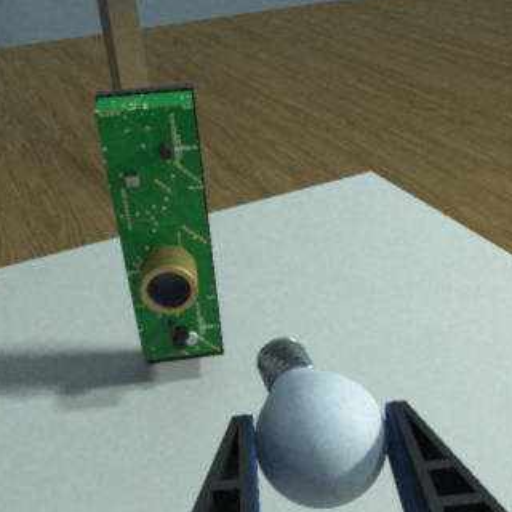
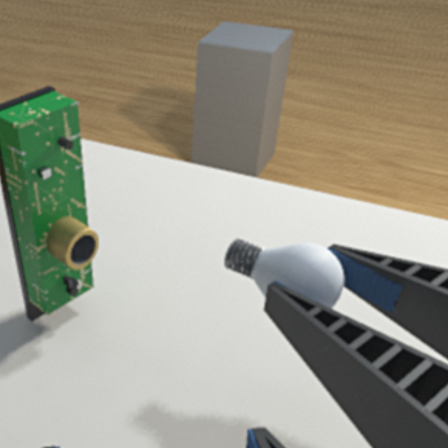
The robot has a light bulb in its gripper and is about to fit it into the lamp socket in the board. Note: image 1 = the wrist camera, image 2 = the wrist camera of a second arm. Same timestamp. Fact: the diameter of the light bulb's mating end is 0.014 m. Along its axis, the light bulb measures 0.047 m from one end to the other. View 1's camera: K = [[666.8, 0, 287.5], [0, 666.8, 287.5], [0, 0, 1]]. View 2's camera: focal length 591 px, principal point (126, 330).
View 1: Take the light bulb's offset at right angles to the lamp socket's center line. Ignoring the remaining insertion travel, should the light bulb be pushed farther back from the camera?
Yes.
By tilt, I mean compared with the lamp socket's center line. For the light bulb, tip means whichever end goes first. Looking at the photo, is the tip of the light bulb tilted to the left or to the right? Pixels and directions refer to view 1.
To the left.
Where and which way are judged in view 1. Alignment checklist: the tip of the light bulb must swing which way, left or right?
right
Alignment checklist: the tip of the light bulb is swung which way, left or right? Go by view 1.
left
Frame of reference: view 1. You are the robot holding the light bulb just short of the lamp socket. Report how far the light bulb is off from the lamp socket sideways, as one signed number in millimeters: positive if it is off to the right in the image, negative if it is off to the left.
+31.1 mm
